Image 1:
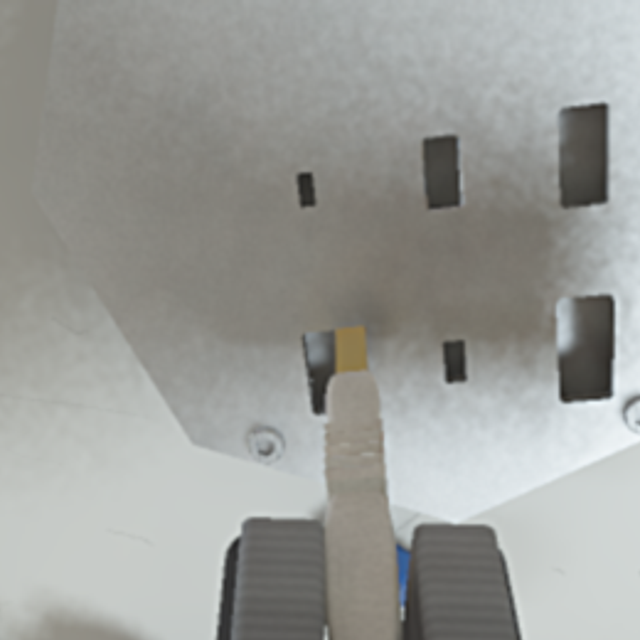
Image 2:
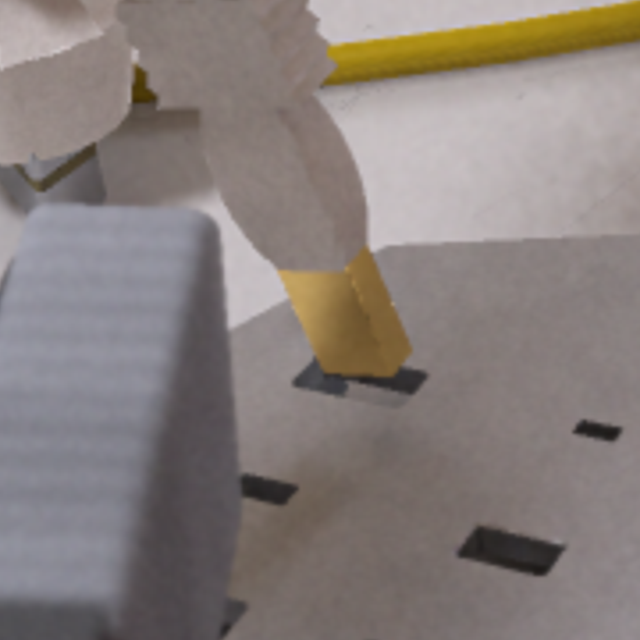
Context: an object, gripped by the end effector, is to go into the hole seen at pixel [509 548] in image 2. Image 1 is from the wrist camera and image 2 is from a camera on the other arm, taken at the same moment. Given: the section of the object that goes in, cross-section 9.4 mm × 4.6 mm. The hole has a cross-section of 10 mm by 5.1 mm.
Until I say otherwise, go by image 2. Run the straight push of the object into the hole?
Not yet. Swing the object's tail end 12° right and 3° closer to the camera, pivoting on its tip. Turn it 2° counterclockwise, as seen from its tail end. Move the object 11.4 mm right and 26.0 mm closer to the camera. Then slide it straight in.

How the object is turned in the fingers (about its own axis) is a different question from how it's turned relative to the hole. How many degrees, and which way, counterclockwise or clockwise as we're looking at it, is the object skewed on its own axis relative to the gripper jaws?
8 degrees counterclockwise

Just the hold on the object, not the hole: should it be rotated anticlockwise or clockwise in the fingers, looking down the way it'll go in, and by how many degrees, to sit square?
Clockwise, 8°
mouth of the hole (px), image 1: [442, 173]
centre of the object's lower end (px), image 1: [352, 353]
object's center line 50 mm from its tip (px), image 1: [361, 553]
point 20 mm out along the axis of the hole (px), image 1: [441, 197]
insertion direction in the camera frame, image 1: [0.12, -0.48, 0.87]
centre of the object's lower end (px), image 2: [368, 362]
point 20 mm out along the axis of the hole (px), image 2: [487, 385]
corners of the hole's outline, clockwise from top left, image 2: [477, 522], [566, 543], [543, 575], [453, 553]
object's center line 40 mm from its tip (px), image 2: [224, 36]
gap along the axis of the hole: 6.8 mm
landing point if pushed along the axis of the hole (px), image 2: [377, 413]
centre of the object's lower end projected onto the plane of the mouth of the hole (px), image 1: [355, 341]
